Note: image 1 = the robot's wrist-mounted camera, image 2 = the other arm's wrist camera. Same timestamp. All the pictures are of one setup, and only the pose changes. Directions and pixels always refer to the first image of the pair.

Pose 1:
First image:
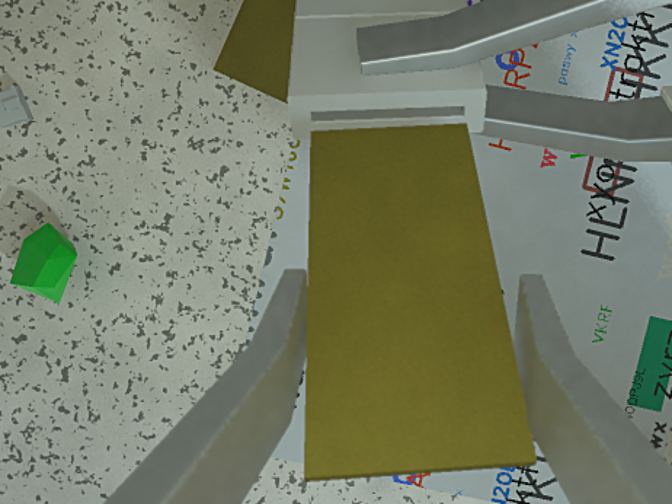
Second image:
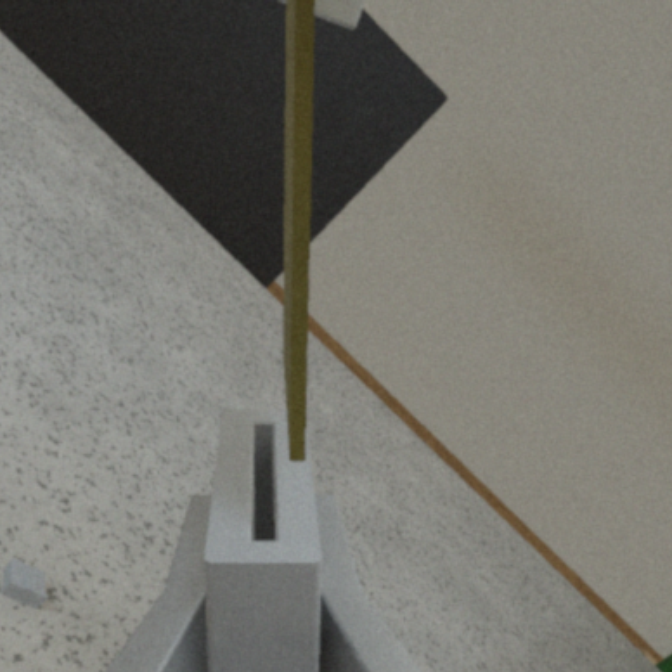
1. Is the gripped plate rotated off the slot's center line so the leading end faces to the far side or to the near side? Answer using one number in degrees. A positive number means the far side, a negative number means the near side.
-0.1
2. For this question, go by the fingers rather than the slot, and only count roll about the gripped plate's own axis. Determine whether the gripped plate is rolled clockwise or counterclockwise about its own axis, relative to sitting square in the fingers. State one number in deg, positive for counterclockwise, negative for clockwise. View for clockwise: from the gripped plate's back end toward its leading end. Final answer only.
+0.4
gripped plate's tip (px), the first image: [389, 129]
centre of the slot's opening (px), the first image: [387, 114]

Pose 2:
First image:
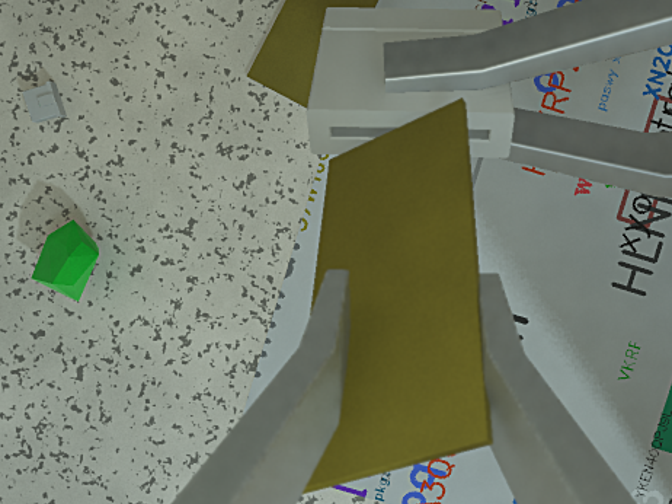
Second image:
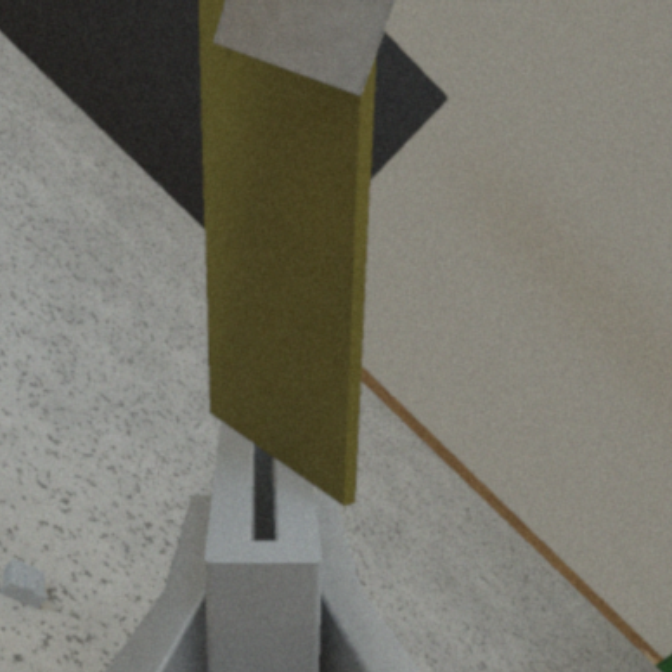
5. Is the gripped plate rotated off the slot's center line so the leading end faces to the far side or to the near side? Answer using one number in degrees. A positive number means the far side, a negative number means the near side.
0.0
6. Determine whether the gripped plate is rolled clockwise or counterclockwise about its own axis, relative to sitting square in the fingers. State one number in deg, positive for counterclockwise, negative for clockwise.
+31.3
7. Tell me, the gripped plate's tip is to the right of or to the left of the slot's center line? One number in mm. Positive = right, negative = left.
-4
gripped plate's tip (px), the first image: [395, 132]
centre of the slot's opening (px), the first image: [409, 134]

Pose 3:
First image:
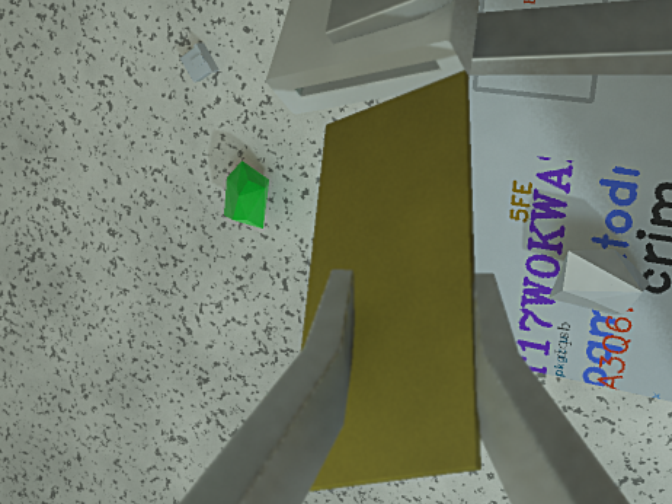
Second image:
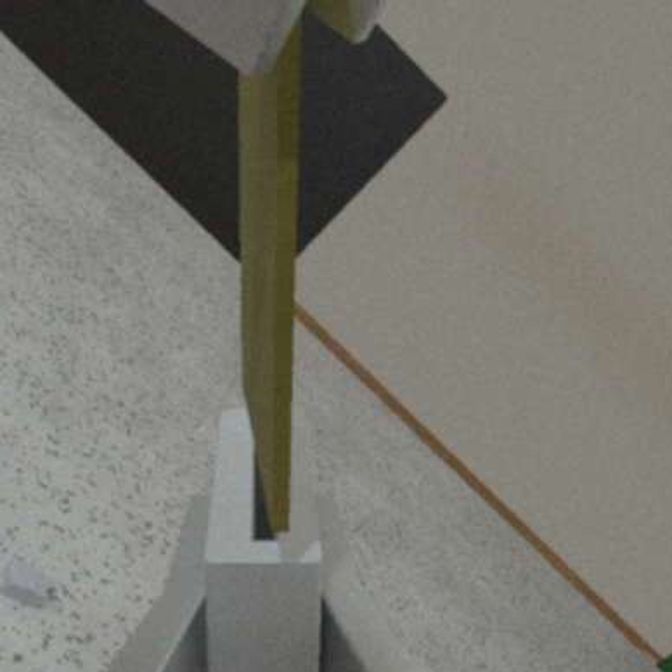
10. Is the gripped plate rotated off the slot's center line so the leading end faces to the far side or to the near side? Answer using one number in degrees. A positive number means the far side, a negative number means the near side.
+4.4
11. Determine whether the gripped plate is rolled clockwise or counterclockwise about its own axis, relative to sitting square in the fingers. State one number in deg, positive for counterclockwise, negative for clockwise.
+30.9
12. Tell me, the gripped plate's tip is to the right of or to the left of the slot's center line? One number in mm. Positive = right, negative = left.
+8
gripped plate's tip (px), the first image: [394, 100]
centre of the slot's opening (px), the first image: [364, 80]

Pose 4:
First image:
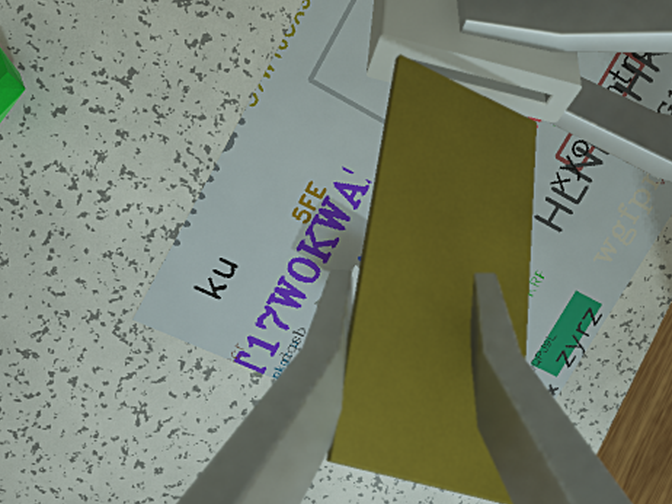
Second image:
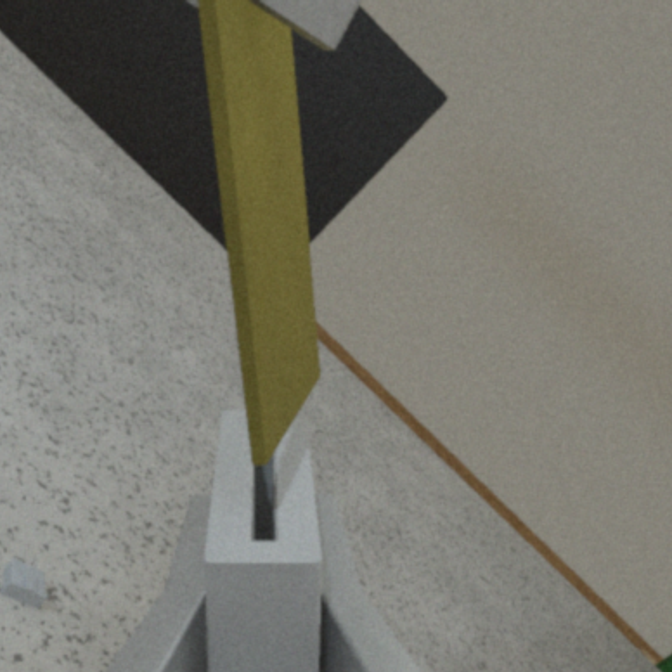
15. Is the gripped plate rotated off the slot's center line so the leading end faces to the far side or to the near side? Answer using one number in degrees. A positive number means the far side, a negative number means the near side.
-4.4
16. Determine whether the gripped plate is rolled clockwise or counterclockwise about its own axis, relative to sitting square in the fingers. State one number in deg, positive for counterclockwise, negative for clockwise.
-30.5
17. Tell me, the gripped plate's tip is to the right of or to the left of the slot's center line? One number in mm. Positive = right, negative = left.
-1
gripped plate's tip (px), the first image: [468, 91]
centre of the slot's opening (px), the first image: [474, 81]

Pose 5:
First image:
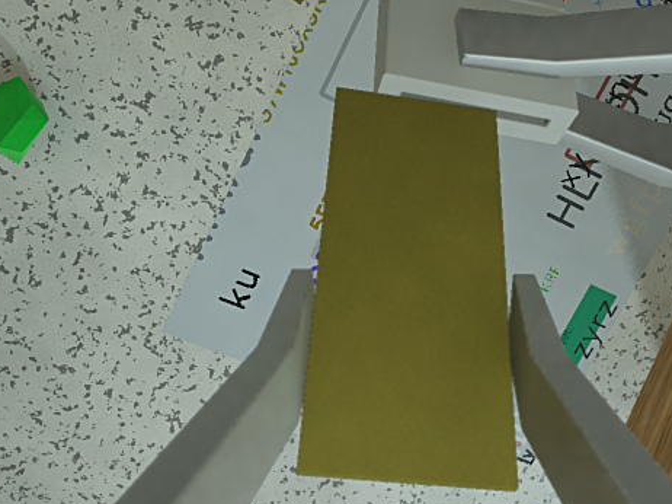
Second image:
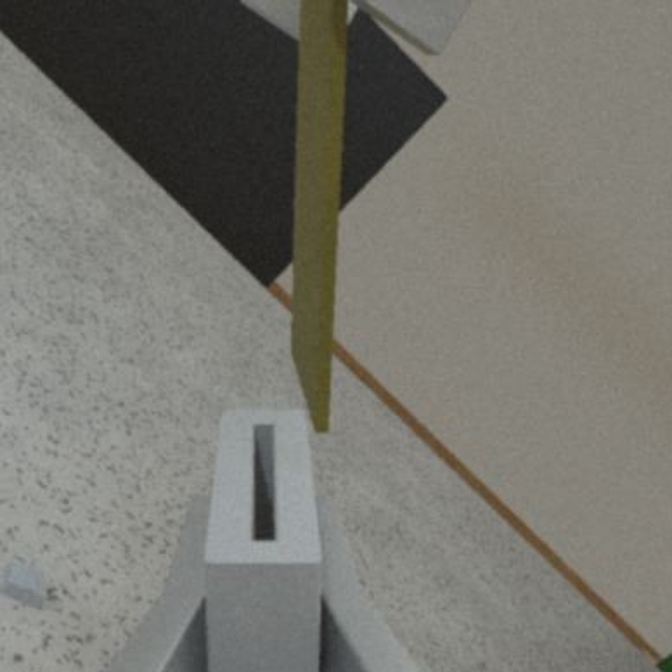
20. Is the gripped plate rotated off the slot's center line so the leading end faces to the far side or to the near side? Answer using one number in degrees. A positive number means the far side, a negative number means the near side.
+0.9
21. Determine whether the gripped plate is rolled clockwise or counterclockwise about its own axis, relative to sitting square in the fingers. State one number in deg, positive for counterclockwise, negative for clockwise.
-10.7
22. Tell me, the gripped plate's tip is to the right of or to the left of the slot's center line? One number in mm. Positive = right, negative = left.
-15
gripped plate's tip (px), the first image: [416, 100]
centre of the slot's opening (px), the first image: [475, 110]
